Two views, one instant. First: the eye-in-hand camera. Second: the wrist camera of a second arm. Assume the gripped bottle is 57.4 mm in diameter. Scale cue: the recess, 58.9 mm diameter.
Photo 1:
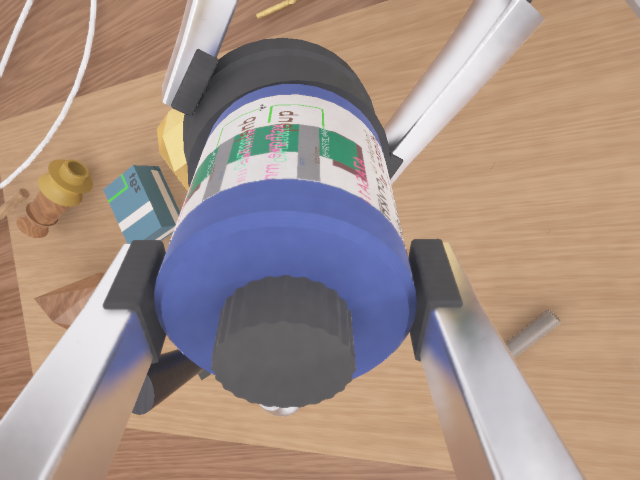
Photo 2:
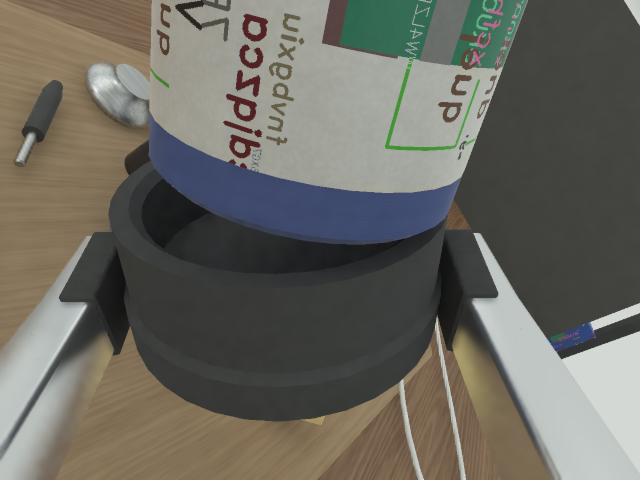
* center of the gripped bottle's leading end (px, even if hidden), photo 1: (294, 168)
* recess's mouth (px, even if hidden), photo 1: (292, 177)
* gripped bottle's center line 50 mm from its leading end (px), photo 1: (289, 274)
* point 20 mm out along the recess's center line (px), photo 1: (302, 214)
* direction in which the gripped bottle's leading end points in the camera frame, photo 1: [-0.01, -0.64, 0.77]
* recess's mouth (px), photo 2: (282, 186)
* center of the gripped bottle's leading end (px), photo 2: (303, 172)
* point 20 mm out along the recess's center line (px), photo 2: (278, 92)
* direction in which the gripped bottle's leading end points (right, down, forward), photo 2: [-0.20, 0.85, 0.48]
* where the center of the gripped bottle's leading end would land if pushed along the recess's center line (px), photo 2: (303, 200)
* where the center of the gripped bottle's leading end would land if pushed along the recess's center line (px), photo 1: (291, 157)
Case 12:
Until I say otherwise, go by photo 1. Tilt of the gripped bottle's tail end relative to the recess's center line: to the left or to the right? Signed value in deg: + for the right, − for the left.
-10
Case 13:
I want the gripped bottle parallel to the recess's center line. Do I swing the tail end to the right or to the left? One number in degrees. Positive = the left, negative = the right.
-10
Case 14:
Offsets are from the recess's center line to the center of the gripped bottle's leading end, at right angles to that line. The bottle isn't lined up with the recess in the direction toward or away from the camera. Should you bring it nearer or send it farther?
Farther
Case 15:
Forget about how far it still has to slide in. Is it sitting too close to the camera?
Yes
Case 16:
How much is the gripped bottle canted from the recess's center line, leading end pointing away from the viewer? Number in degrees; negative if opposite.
6
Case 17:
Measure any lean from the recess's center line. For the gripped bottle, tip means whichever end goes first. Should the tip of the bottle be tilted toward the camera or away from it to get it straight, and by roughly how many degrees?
Toward the camera, 6°
